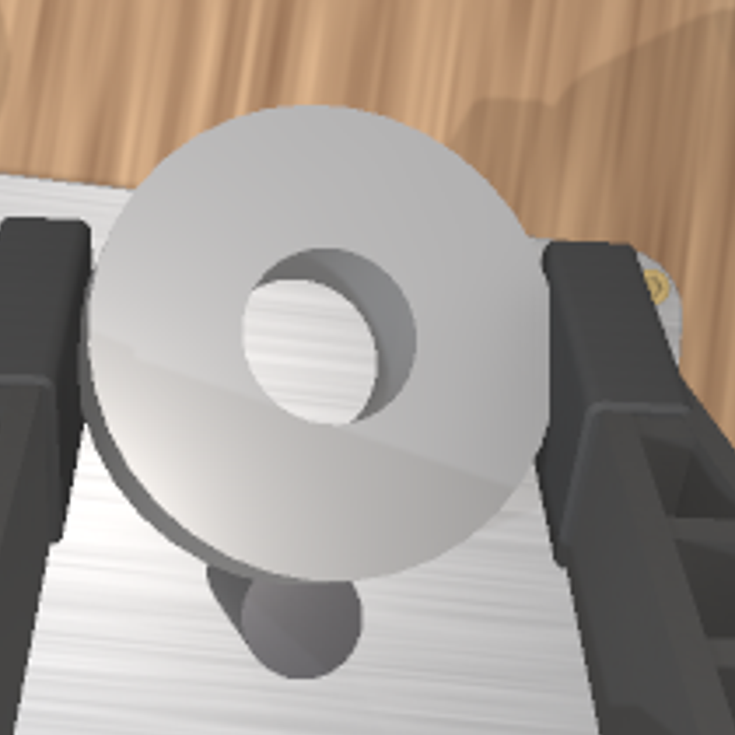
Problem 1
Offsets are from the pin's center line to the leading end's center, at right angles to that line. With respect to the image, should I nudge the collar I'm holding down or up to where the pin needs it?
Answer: down
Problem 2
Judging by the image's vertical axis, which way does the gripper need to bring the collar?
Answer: Down
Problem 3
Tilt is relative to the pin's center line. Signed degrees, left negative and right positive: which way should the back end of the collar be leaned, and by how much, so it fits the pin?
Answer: -7°
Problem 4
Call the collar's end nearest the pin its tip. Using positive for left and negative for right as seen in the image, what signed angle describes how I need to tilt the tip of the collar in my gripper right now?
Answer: -7°
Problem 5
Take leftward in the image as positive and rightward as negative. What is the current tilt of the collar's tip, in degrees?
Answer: 7°
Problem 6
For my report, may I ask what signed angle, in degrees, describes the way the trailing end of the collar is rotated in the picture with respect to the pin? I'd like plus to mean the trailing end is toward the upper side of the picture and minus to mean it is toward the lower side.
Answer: +7°
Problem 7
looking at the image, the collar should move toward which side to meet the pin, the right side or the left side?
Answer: the right side
